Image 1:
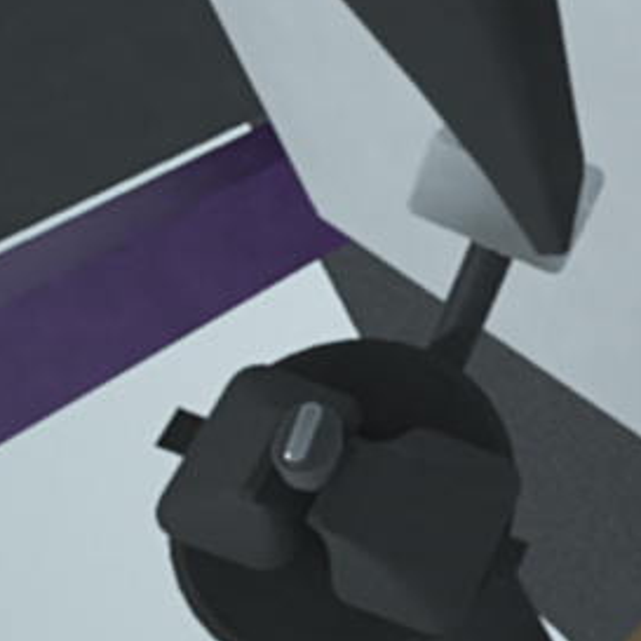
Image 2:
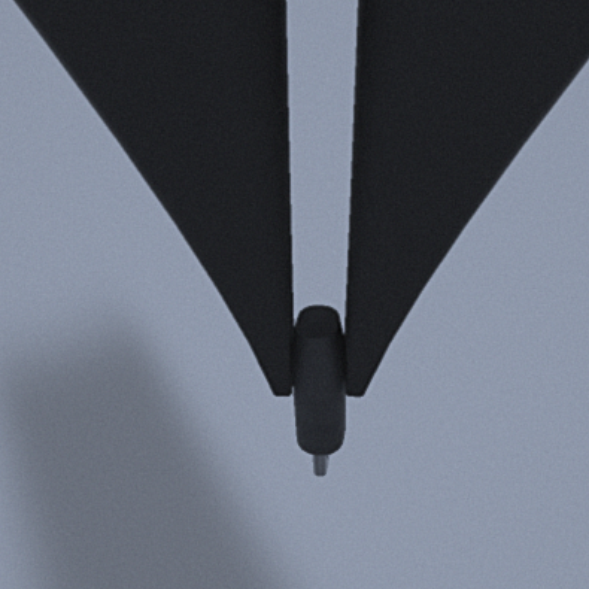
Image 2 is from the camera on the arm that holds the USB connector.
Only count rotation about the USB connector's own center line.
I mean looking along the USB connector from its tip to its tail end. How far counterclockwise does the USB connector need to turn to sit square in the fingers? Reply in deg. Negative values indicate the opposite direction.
-8.8
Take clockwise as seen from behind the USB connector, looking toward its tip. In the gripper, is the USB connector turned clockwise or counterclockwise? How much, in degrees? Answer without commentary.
clockwise, 8.8°
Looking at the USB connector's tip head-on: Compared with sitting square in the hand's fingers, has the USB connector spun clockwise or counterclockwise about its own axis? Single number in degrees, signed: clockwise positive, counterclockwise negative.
-8.8
